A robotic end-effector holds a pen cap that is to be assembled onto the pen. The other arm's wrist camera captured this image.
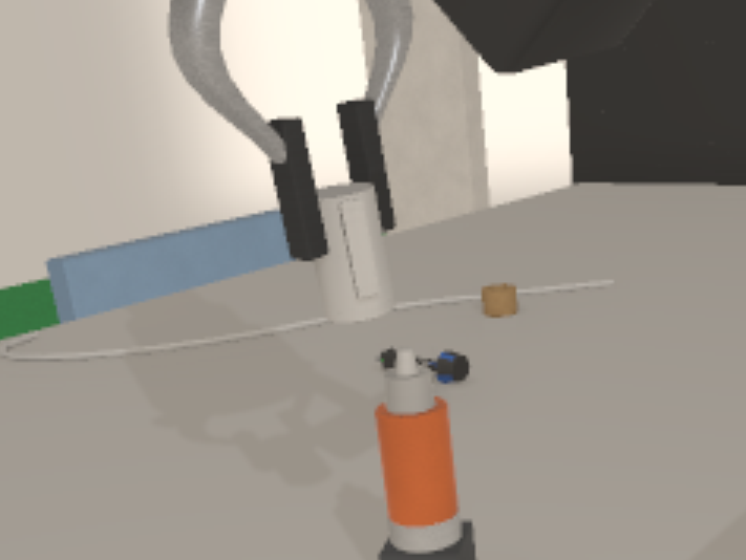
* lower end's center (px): [360, 311]
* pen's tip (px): [404, 349]
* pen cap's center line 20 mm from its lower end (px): [346, 236]
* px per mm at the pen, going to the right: 3.7
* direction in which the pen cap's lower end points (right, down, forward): [0.12, 0.90, 0.42]
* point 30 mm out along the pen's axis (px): [391, 238]
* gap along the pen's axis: 12 mm
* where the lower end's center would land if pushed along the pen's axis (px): [366, 356]
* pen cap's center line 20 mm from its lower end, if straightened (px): [350, 235]
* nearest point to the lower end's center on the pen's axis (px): [399, 305]

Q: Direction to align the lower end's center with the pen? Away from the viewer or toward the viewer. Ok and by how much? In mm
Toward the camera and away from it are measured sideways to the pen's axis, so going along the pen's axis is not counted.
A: Hard to tell from this view: somewhere between 7 mm toward and 7 mm away. A closer look or another angle would help.

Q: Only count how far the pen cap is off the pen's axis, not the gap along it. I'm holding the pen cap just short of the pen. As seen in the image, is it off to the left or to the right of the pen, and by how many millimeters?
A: To the left, 10 mm

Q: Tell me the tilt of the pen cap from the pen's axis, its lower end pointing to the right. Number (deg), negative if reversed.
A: 3
